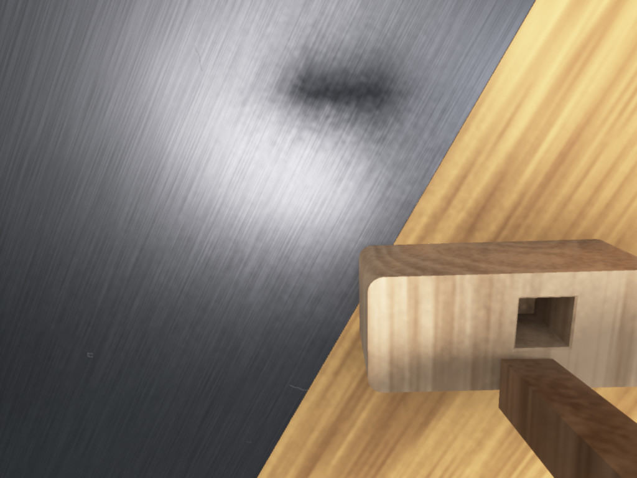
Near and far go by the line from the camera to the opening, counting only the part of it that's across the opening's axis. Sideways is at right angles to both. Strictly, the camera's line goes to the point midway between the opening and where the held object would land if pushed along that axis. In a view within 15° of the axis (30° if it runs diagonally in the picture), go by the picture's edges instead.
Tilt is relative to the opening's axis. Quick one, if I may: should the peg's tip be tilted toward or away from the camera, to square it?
Toward

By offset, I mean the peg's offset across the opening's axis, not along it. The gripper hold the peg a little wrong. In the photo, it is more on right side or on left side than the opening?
Left side

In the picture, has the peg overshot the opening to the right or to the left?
It has overshot to the left.

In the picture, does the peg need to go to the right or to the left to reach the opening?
It needs to go to the right.

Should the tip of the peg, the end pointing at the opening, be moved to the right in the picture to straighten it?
Yes

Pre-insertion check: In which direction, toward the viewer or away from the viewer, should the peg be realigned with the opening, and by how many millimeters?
Toward the viewer, 10.6 mm

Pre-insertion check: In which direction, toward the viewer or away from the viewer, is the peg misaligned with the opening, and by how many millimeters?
Away from the viewer, 10.6 mm
